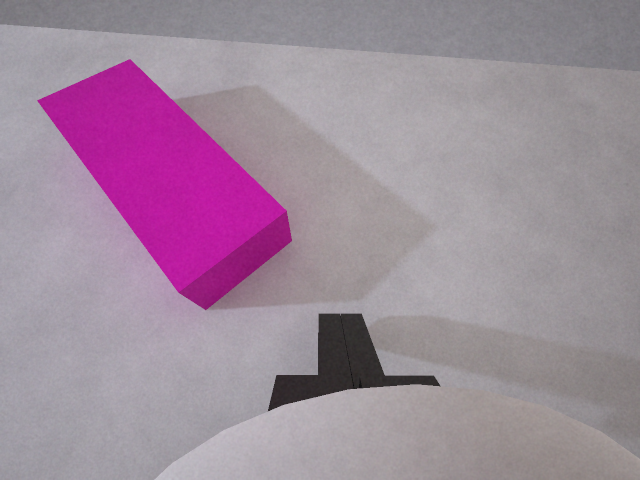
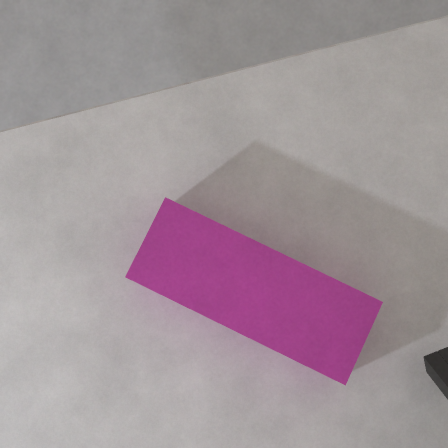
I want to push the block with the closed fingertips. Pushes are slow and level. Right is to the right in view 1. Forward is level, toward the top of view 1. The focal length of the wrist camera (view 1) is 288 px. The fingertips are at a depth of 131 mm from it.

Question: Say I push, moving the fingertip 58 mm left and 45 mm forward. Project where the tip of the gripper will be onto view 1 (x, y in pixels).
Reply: (225, 237)

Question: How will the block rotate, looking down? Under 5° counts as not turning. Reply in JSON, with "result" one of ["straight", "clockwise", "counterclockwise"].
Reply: {"result": "straight"}
